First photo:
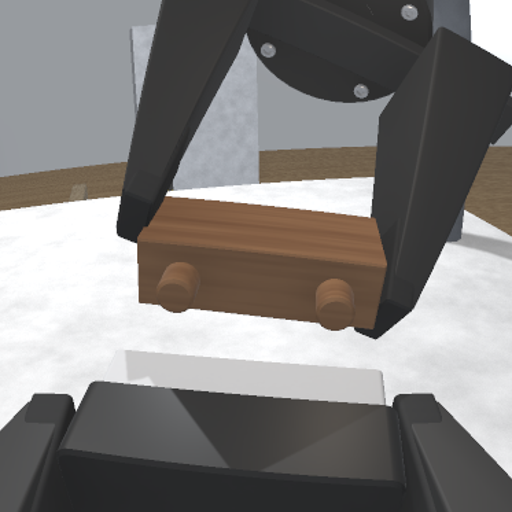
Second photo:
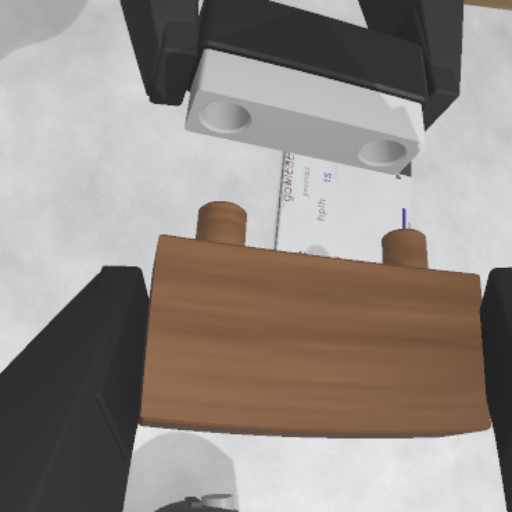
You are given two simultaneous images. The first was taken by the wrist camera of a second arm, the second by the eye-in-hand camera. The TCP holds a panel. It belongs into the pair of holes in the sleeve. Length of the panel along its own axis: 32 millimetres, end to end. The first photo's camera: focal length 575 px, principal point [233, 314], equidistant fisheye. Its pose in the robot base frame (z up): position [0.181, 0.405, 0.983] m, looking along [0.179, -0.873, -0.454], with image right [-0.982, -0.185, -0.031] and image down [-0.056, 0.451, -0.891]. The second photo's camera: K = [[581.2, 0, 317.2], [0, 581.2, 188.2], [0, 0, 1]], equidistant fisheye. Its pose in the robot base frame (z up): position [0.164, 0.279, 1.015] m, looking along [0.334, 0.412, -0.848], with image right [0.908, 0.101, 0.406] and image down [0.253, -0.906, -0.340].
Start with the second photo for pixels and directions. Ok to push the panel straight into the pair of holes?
Not yet. Twist the panel 3° clockwise, as seen from its back end. Move the panel 2 mm left and 3 mm away from the camera. Then push it straight in.
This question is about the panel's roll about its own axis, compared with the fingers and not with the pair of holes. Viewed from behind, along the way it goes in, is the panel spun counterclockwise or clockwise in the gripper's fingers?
clockwise
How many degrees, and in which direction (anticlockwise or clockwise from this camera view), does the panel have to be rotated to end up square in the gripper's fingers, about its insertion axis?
18°, anticlockwise
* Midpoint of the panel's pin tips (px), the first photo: [254, 306]
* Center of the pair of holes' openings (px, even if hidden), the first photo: [246, 390]
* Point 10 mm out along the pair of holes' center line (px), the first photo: [252, 352]
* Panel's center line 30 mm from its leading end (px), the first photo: [265, 238]
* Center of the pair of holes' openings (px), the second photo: [307, 136]
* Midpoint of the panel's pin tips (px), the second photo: [317, 223]
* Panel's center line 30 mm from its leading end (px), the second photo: [315, 418]
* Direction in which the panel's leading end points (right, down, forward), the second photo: [0.01, -0.89, 0.46]
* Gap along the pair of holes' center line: 19 mm
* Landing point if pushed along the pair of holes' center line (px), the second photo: [318, 125]
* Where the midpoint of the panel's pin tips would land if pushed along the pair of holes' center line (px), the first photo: [242, 371]
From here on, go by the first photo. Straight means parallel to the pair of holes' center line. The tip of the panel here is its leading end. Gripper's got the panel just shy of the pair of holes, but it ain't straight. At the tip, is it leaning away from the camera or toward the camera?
Toward
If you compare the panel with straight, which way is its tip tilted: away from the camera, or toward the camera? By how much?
Toward the camera, 2 degrees
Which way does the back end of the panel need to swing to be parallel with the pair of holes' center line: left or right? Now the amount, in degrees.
0°
